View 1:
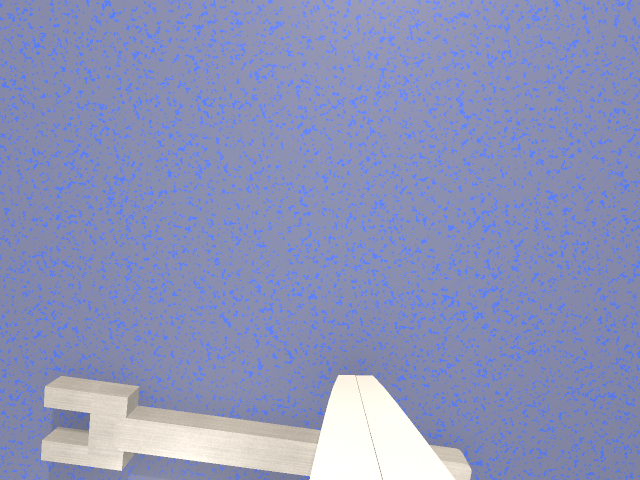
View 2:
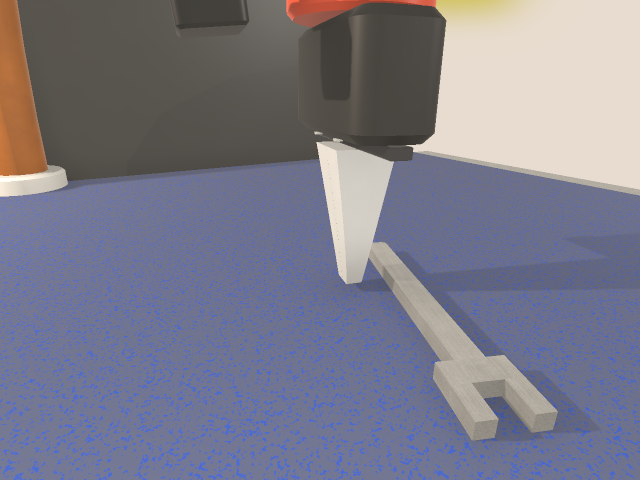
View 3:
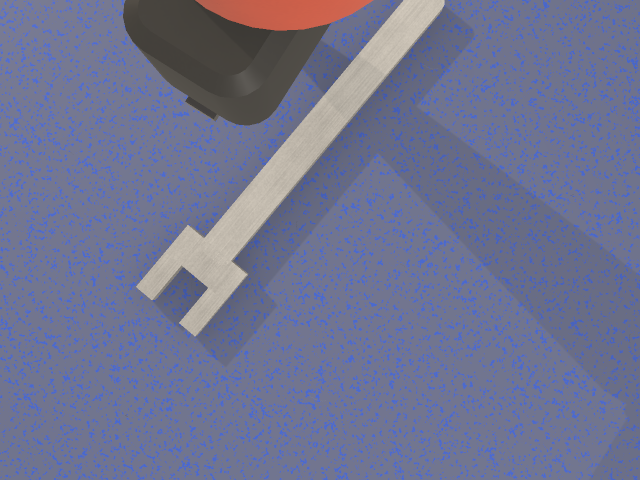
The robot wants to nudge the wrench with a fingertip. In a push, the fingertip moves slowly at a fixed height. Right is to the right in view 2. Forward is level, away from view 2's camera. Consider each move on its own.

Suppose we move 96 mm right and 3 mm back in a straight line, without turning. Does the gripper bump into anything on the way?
Yes.

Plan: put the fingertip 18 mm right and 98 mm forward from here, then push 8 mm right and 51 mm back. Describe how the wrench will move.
It slides along with almost no turn.

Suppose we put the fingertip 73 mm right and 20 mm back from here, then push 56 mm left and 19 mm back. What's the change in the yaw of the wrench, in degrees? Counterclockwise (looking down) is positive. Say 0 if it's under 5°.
18

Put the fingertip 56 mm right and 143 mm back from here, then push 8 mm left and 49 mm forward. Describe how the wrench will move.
It slides along with almost no turn.

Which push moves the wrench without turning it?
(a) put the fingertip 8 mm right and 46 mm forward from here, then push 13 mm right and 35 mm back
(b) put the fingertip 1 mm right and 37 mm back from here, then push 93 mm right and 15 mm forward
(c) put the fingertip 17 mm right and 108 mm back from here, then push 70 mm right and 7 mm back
(a)

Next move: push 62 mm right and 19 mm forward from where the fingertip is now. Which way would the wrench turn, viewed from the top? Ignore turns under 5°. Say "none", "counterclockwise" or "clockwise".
clockwise
